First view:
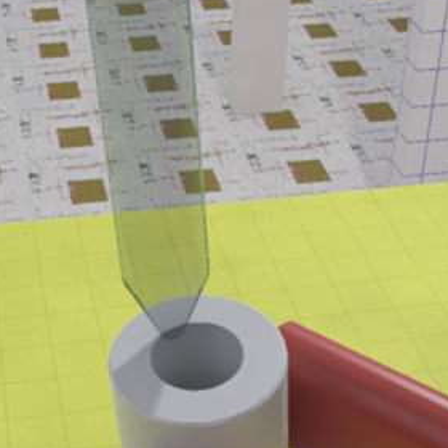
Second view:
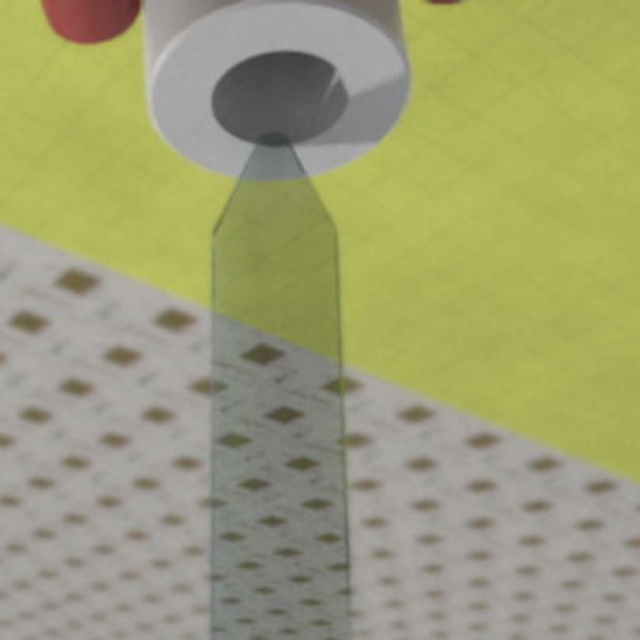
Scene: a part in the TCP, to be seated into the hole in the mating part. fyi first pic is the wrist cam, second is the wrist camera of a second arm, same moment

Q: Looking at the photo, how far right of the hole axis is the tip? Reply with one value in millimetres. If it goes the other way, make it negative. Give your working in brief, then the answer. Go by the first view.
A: Tip at [172, 333], hole at [196, 355]
Gap along the axis ≈ 0.3 mm
Pushed straight in, it lands at [172, 334]
Its miss has a component of 22.7 px left
Scale that way ≈ 7.61 px/mm
Offset = 22.7 / 7.61 = 3.0 mm
So: -3.0
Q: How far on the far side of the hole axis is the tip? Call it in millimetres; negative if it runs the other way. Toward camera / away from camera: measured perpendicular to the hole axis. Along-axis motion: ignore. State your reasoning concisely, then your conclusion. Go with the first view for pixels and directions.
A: The first view: tip at [172, 333], hole at [196, 355]
The second view: tip at [273, 141], hole at [280, 100]
Let g be the gap along the axis, d the offset away from the first view's camera, and s the offset to the right in the first view
s ≈ -3.0 mm
In the first view it looks 3.2 mm out along the axis: 0.69 g + 0.73 d + 0.01 s = 3.2
In the second view it looks -1.0 mm across the axis (right is positive): -0.74 d - 0.68 s = -1.0
Solving: g = 0.3 mm, d = 4.1 mm
So: 4.1
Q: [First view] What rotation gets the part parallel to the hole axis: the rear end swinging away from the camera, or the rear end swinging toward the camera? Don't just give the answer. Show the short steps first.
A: If it were straight, the part would be seen about 44° from end-on
It's seen about 50° from end-on
Its rear end leans 50 - 44 = 6° away from the camera, so its tip points toward the camera
So: Toward
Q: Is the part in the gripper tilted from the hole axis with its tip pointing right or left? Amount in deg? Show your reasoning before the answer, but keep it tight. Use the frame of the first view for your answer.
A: Tip at [172, 333]
30 mm back along its center line: [151, 138]
If it were straight, that would be at [153, 151]
The difference has a component of 0.3 px left
At about 8.58 px/mm, that's 0.3 / 8.58 = 0.0 mm
Its rear end leans asin(0.0 / 30) = 0° that way
So: 0°
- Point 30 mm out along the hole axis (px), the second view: [311, 405]
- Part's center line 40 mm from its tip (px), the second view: [280, 563]
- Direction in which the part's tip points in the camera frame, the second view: [-0.02, -0.95, 0.33]
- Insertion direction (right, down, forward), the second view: [-0.09, -0.92, 0.39]
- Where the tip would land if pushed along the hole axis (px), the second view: [272, 138]
